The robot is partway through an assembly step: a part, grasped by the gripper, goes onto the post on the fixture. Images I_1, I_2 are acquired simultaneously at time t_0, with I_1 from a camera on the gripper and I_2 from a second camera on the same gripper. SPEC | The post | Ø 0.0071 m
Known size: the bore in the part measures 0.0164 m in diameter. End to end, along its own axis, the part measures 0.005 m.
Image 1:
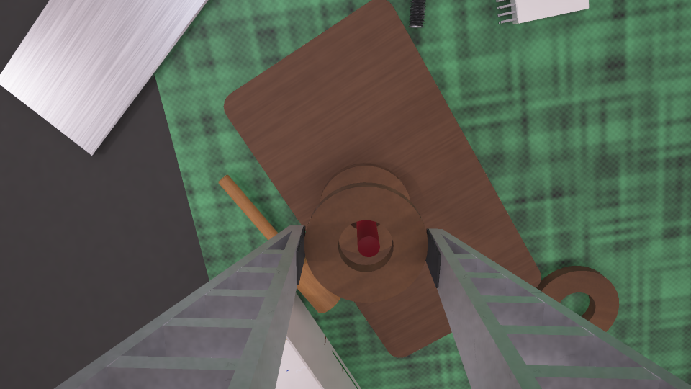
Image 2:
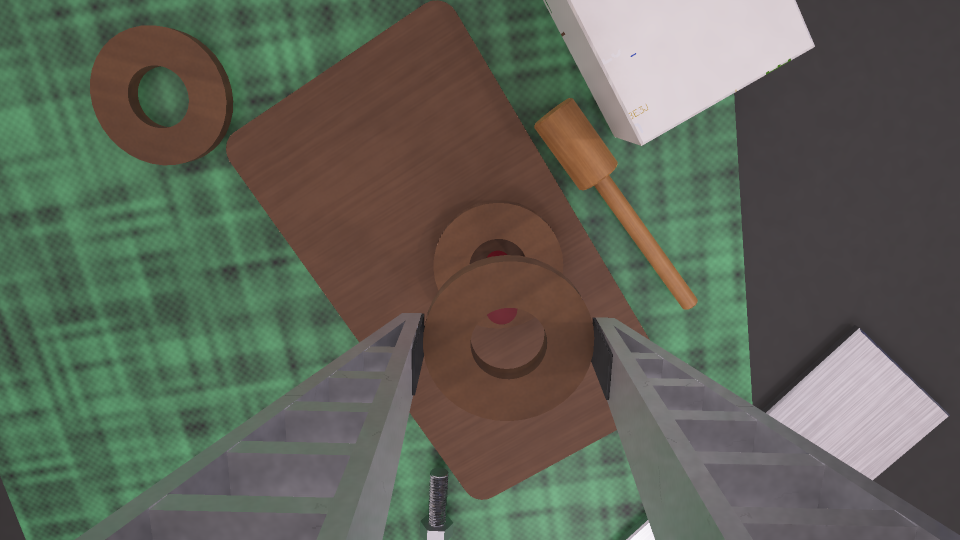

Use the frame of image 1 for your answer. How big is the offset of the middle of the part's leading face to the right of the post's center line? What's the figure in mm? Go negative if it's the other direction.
-0.8
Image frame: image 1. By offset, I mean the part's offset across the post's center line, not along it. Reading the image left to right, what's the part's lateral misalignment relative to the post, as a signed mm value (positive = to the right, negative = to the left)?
-0.8 mm
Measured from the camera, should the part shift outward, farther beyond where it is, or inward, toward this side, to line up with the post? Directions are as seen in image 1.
Outward
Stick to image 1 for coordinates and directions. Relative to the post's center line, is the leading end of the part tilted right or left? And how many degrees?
right, 1 degree
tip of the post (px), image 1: (368,246)
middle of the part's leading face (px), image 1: (365,240)
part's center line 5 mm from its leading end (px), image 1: (365,246)
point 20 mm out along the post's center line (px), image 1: (371,273)
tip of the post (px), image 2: (501,309)
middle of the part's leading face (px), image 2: (507,334)
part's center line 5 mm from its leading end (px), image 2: (508,343)
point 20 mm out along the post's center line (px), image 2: (504,341)
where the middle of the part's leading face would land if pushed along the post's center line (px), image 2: (506,327)
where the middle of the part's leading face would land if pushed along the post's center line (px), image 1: (365,234)
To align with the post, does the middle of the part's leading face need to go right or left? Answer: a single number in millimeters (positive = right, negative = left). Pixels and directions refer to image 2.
-0.8
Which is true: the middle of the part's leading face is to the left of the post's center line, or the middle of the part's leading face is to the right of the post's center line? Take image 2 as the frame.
right
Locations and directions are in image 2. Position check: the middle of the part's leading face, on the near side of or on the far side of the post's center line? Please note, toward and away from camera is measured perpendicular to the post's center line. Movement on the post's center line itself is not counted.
far side
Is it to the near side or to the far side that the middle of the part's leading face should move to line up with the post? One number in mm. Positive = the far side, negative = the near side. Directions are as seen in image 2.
-4.3
